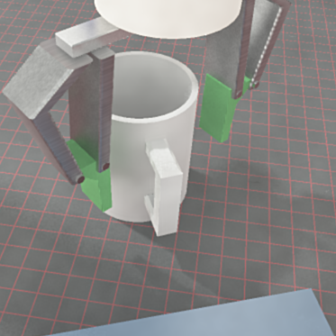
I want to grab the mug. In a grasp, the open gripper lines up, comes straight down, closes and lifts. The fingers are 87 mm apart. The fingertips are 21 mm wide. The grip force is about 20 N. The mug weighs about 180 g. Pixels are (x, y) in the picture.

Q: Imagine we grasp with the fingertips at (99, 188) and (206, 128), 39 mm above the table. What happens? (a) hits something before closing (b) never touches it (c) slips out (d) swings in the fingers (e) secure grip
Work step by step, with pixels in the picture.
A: Way in: clear.
The fingers overlap it by 44 mm from their tips.
Width at the pads: 67 mm
Once gripped, the pads press on it about 10° from head-on.
Weight: about 180 g
Center of mass: (140, 151), 13 mm horizontally from the middle of where it's gripped
The pads can hold that.
Answer: e
